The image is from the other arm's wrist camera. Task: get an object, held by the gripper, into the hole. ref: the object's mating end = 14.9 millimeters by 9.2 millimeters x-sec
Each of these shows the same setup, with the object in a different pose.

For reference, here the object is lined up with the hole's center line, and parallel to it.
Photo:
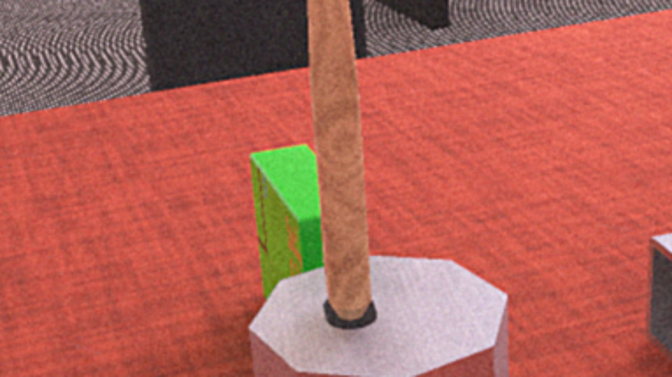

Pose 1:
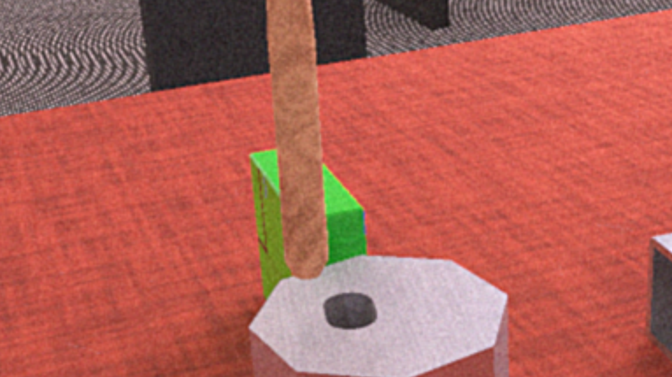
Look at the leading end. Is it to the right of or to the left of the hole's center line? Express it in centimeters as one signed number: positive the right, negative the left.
-0.8
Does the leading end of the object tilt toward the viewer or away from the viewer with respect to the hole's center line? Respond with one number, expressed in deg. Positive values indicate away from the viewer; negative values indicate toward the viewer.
-4
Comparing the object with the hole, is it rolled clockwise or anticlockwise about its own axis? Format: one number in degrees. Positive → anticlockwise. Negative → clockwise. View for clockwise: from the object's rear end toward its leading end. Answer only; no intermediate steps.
-4

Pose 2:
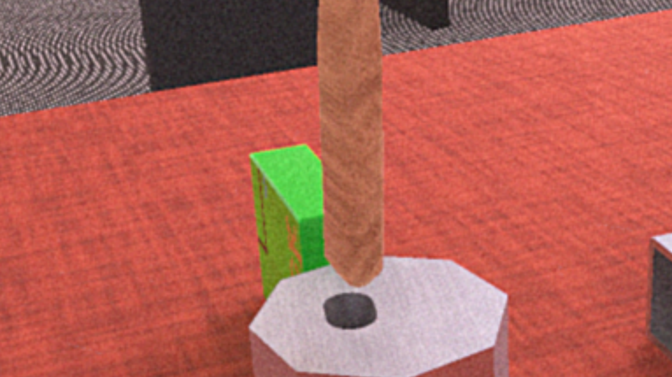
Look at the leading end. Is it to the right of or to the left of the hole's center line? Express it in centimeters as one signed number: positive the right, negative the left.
0.1
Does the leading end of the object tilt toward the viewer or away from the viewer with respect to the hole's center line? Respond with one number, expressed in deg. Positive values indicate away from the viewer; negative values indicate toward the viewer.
11
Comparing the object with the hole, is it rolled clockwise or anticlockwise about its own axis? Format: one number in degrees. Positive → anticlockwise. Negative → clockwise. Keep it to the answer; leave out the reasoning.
23
